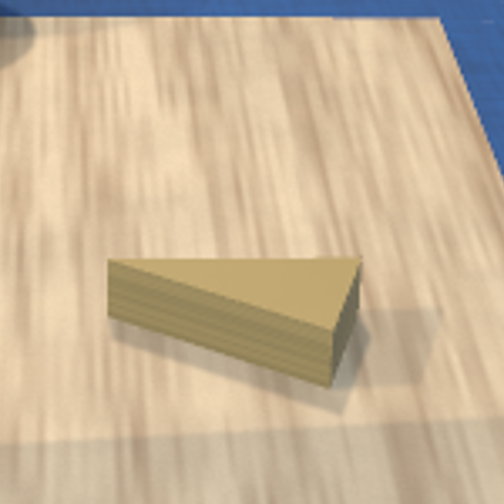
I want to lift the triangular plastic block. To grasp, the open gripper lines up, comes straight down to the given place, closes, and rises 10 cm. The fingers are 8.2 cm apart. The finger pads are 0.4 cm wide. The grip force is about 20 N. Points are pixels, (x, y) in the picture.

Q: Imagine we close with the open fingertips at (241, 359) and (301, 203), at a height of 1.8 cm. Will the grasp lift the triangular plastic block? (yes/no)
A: no
